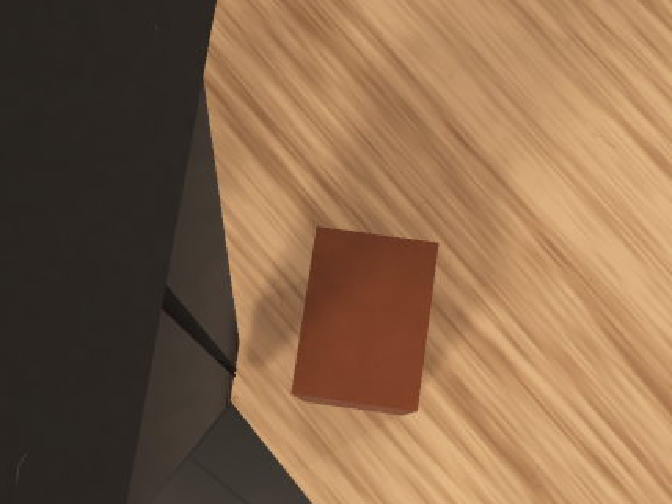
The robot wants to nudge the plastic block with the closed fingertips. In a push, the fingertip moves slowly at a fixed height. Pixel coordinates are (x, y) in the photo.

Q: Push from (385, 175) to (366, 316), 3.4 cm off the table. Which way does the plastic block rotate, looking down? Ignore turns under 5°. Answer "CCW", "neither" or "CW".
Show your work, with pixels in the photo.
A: In the photo, it goes mostly down.
The center of mass is at (363, 331). Projected to the push's height, it's at (364, 325).
The push's line passes through the center of mass.
Pushing down, through the center of mass, slides it with almost no turn.
Answer: neither
